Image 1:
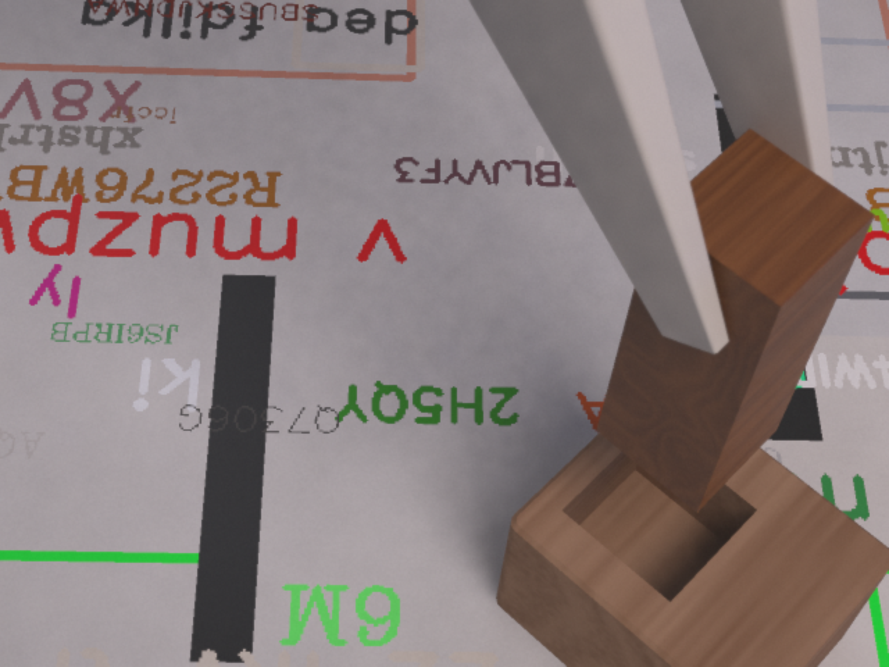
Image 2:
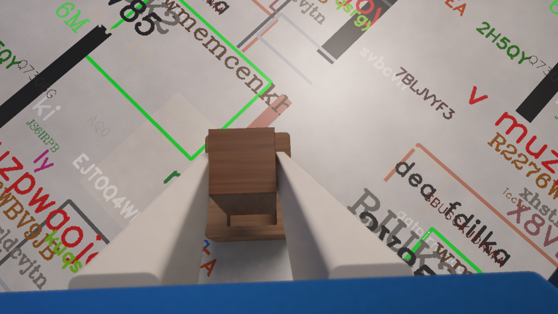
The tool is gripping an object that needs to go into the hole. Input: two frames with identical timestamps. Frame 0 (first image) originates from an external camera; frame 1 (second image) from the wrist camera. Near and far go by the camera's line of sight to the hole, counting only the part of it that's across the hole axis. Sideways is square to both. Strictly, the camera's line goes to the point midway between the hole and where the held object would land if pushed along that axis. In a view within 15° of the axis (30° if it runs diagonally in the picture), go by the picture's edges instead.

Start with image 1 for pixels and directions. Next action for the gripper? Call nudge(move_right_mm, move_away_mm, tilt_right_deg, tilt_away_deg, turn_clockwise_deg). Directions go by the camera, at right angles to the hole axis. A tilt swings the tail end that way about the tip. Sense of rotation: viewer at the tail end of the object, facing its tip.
nudge(0.5, 1.3, 0, 0, 0)
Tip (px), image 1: [686, 431]
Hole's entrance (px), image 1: [659, 510]
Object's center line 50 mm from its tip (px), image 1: [738, 286]
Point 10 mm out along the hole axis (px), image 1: [667, 488]
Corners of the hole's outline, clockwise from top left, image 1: [561, 510], [650, 424], [757, 510], [670, 602]
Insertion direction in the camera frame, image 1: [-0.05, 0.54, 0.84]
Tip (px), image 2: [250, 191]
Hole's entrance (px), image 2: [251, 200]
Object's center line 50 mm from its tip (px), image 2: [245, 171]
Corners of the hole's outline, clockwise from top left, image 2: [226, 177], [275, 175], [277, 224], [227, 226]
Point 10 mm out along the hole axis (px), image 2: [250, 198]
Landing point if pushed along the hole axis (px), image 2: [253, 200]
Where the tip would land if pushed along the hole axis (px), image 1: [656, 514]
